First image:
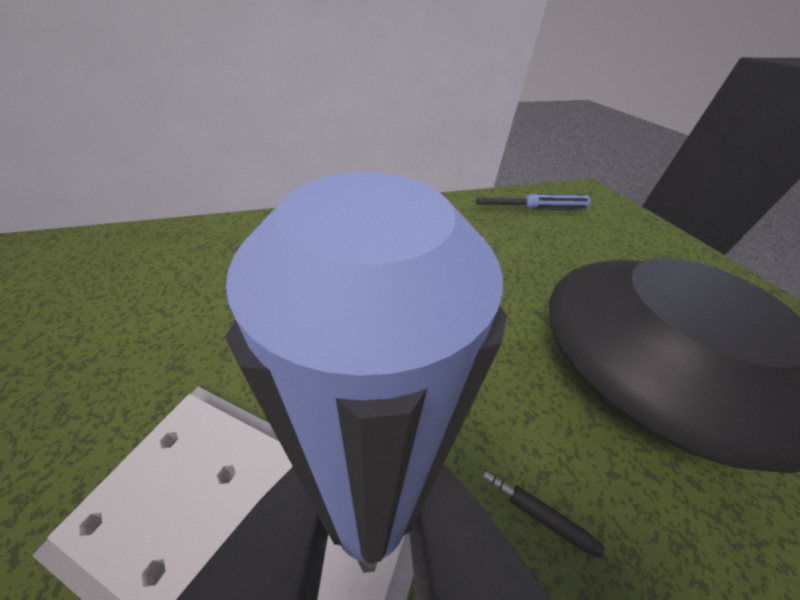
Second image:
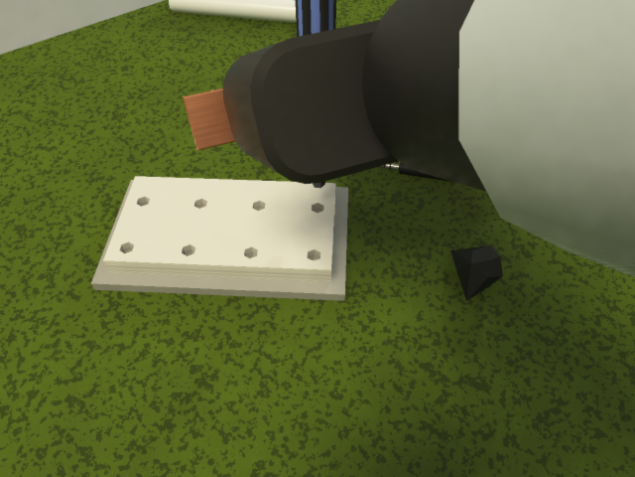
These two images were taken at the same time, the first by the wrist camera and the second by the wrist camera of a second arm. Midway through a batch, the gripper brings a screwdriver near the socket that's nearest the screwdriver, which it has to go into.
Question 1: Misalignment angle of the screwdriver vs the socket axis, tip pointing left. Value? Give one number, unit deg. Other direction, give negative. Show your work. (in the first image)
Tip at x=370, y=552
50 mm back along its center line: x=370, y=519
If it were straight, that would be at x=371, y=517
The difference has a component of 1.3 px left
At about 4.84 px/mm, that's 1.3 / 4.84 = 0.3 mm
Its upper end leans asin(0.3 / 50) = 0° that way
So: 0
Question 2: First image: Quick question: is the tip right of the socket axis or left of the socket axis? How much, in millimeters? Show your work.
Tip at x=370, y=552, socket at x=368, y=559
Gap along the axis ≈ 18.4 mm
Pushed straight in, it lands at x=370, y=560
Its miss has a component of 1.6 px right
Scale that way ≈ 2.79 px/mm
Offset = 1.6 / 2.79 = 0.6 mm
So: 0.6 mm right
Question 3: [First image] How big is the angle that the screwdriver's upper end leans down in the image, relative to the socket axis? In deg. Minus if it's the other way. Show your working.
Tip at x=370, y=552
50 mm back along its center line: x=370, y=519
If it were straight, that would be at x=371, y=517
The difference has a component of 2.2 px down in the image
At about 5.87 px/mm, that's 2.2 / 5.87 = 0.4 mm
Its upper end leans asin(0.4 / 50) = 0° that way
So: 0
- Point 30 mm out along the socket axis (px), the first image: x=368, y=546
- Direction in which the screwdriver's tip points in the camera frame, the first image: [-0.03, 0.72, 0.70]
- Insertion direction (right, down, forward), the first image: [-0.04, 0.72, 0.69]
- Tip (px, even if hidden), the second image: x=318, y=184
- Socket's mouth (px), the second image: x=317, y=207
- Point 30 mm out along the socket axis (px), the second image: x=317, y=168
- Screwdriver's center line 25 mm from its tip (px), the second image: x=317, y=148
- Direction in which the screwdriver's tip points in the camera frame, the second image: [0.01, 0.63, 0.78]
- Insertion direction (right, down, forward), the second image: [0.01, 0.63, 0.77]
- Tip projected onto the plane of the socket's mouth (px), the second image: x=318, y=207
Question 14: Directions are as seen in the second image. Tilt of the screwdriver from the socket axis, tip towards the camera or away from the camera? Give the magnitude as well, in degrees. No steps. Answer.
1° away
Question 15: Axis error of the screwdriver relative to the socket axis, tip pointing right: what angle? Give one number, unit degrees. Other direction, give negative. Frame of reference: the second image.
0
